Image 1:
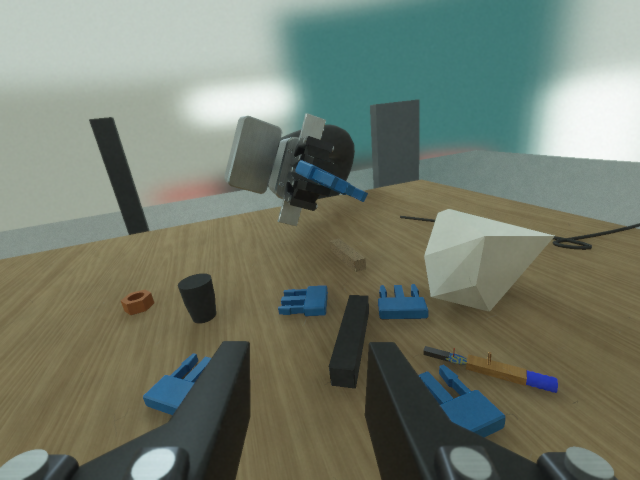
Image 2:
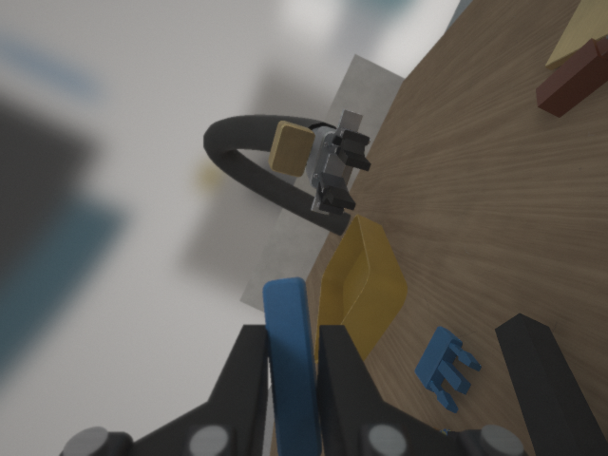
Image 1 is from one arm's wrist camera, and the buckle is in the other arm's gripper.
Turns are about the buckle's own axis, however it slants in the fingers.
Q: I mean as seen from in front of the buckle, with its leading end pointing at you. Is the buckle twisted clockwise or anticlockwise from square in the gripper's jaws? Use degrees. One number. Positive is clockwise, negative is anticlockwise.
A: +7
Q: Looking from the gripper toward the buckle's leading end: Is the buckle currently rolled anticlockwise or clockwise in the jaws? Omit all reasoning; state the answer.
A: anticlockwise
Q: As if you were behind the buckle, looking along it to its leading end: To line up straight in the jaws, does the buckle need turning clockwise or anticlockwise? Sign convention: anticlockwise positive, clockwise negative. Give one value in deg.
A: -7
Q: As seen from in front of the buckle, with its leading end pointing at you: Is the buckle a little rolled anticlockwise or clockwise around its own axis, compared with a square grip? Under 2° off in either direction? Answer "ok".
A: clockwise
